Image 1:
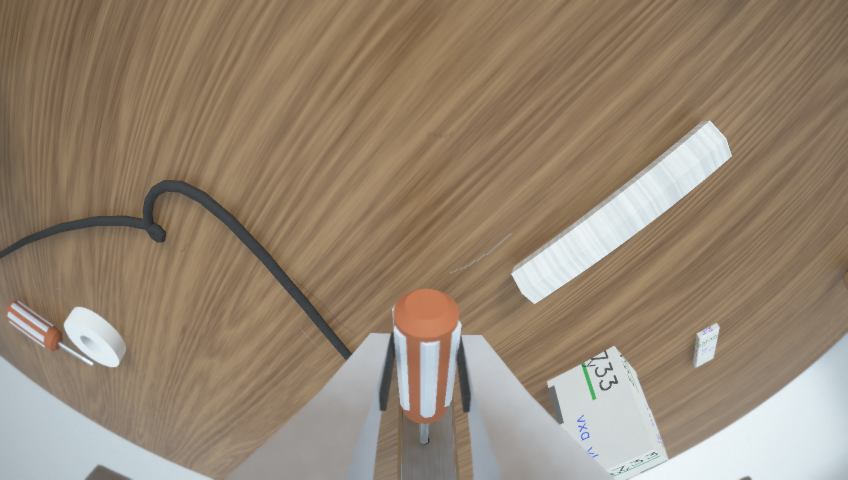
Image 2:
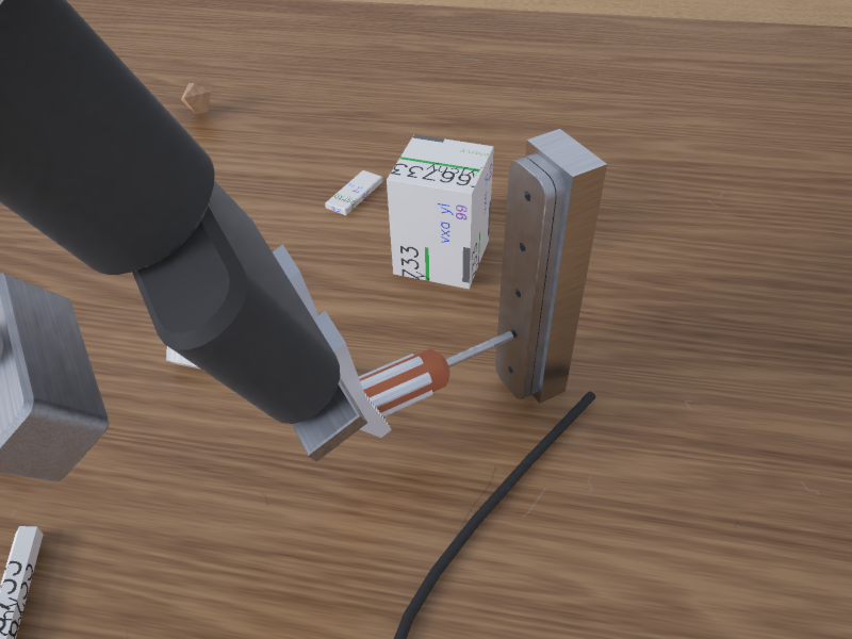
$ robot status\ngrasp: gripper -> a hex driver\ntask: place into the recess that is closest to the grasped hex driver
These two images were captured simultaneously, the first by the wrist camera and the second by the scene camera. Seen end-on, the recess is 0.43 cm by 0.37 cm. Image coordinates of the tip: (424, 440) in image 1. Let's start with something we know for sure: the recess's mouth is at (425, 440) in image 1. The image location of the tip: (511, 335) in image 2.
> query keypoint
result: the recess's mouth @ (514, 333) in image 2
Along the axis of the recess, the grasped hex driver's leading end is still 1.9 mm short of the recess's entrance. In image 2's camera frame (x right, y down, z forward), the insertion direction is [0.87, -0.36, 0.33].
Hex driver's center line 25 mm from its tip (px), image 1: (424, 416)
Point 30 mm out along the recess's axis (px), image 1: (426, 411)
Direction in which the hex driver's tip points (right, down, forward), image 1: [-0.01, 0.80, 0.60]
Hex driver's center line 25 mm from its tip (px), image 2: (460, 357)
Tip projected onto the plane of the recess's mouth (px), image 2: (515, 333)
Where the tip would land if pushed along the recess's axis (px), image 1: (424, 442)
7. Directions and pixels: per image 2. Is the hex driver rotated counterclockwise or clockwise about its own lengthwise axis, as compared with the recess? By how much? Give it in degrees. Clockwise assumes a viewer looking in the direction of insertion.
Unclear from this view: somewhere between 10 degrees clockwise and 19 degrees counterclockwise. A closer look or another angle would help.
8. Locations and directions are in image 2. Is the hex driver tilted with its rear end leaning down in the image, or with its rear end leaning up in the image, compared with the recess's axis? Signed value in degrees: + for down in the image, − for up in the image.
0
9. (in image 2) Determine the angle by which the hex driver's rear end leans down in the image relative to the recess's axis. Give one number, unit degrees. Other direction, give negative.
0
